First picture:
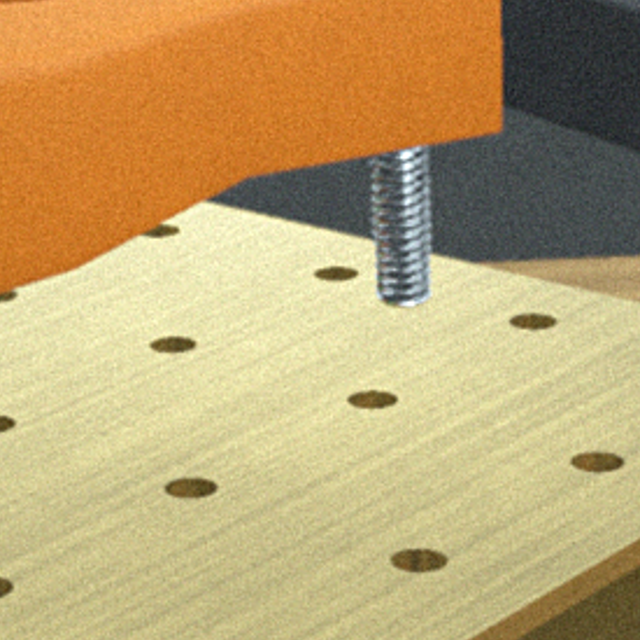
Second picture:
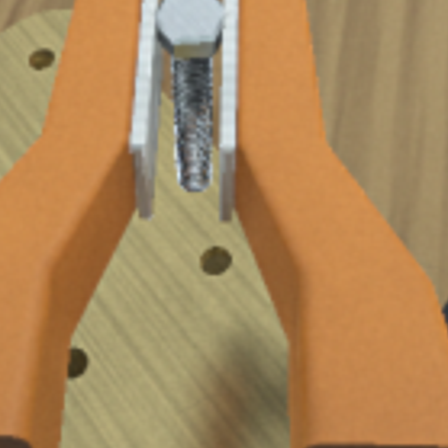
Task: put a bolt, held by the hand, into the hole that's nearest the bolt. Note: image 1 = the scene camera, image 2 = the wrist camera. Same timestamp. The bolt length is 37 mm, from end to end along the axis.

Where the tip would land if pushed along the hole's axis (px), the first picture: x=410, y=565
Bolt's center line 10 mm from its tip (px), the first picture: x=400, y=195
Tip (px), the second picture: x=194, y=179
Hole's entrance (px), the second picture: x=215, y=261
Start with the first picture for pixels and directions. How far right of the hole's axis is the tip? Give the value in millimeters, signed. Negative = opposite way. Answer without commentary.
-0.8
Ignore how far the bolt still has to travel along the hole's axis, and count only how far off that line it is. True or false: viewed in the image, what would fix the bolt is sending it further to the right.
True
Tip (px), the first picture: x=403, y=296
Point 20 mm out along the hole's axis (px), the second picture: x=195, y=194
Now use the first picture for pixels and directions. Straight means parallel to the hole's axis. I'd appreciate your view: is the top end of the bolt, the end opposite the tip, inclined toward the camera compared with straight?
Yes
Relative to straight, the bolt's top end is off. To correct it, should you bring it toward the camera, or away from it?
away
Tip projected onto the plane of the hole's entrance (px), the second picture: x=220, y=266
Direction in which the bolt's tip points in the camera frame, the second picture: [-0.01, 0.57, 0.82]
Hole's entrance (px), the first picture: x=418, y=560
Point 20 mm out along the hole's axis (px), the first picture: x=414, y=353
